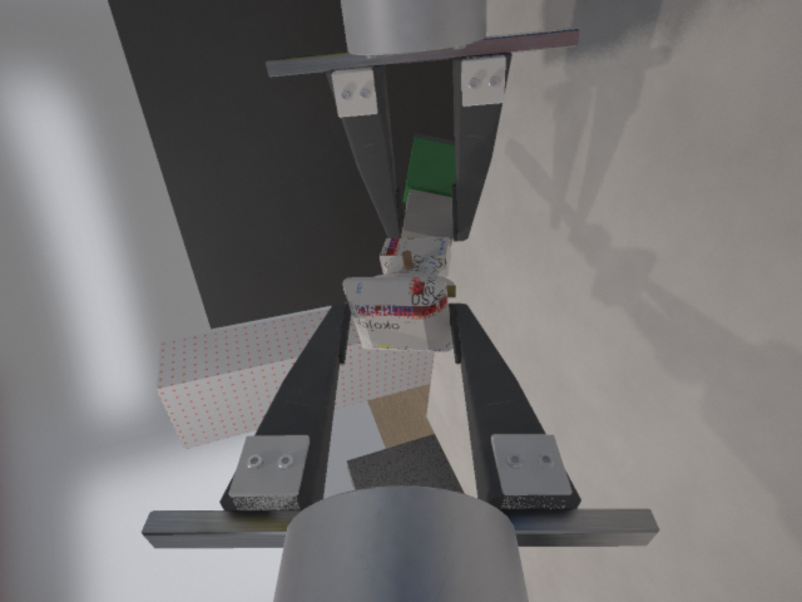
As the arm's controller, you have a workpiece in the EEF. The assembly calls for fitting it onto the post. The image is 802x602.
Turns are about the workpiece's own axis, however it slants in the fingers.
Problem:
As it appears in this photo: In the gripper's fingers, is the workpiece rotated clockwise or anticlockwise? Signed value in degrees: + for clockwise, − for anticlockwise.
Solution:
-9

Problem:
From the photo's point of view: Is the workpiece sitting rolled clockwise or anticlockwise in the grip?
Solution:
anticlockwise

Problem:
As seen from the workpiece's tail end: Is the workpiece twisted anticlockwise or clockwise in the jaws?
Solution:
anticlockwise
